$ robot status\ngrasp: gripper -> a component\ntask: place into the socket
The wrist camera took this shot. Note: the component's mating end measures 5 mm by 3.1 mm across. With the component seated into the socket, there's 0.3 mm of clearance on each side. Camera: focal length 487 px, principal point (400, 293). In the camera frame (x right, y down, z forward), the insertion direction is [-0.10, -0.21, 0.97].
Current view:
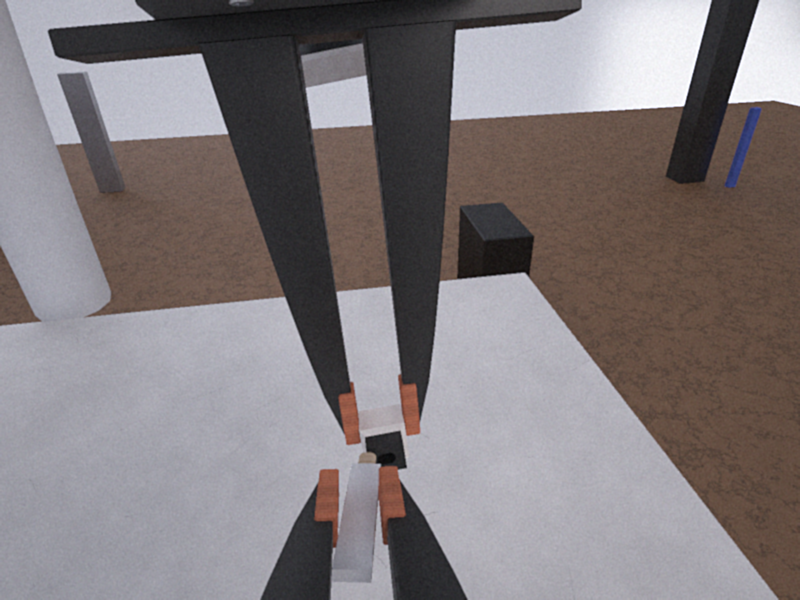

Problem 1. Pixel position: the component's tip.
(367, 456)
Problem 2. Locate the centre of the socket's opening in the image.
(386, 458)
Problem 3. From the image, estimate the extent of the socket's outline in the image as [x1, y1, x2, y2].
[377, 452, 395, 464]
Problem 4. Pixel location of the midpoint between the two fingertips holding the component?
(358, 481)
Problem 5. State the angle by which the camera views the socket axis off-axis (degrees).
31 deg
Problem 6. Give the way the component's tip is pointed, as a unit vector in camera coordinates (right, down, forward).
[0.01, -0.24, 0.97]
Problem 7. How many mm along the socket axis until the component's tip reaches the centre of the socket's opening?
1.8 mm
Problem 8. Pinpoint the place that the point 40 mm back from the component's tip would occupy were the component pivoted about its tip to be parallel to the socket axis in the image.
(374, 556)
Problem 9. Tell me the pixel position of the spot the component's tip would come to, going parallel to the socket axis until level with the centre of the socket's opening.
(367, 453)
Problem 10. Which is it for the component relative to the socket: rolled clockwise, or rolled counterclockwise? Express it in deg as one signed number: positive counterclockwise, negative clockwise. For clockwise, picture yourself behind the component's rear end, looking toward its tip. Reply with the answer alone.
-9
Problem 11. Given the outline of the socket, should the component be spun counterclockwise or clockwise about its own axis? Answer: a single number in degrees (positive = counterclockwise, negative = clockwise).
9
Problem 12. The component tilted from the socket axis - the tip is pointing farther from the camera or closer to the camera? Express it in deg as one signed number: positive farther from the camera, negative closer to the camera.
-1
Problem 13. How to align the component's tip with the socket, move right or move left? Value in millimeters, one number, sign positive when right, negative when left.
5.6
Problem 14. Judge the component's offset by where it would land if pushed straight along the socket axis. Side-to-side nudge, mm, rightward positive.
5.6 mm
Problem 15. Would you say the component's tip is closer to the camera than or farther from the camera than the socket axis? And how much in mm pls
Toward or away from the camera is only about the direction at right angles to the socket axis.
closer, 2.5 mm
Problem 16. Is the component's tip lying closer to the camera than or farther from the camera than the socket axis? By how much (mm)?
closer, 2.5 mm
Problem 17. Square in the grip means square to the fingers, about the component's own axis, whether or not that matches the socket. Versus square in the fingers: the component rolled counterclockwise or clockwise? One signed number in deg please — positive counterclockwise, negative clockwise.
0
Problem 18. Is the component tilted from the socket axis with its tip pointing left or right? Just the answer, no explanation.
right
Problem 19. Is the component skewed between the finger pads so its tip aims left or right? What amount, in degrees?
right, 6 deg
